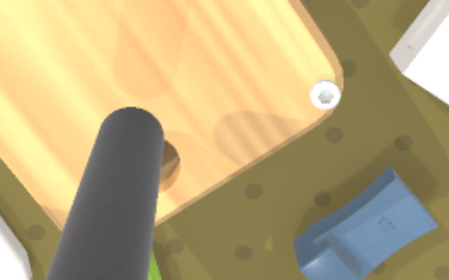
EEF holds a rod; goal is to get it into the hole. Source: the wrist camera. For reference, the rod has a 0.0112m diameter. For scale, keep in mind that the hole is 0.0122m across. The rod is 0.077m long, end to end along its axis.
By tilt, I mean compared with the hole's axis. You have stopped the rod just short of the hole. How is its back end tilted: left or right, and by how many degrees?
Left, 2°
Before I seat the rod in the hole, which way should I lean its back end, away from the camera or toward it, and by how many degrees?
Away from the camera, by 6 degrees.
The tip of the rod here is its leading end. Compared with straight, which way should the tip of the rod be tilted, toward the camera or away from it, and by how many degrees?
Toward the camera, 6°
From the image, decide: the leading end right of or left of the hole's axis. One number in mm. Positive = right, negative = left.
-3
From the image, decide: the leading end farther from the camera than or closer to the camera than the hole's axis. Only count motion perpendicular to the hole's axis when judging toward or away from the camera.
closer
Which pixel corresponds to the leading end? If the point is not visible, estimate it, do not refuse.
[131, 137]
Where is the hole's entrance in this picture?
[147, 166]
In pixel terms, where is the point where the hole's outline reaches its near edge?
[151, 136]
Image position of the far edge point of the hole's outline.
[144, 196]
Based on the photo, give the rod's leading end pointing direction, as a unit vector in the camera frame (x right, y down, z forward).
[-0.03, -0.16, 0.99]
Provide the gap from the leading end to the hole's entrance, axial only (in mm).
9 mm
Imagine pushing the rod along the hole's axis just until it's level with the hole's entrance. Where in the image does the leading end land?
[134, 114]
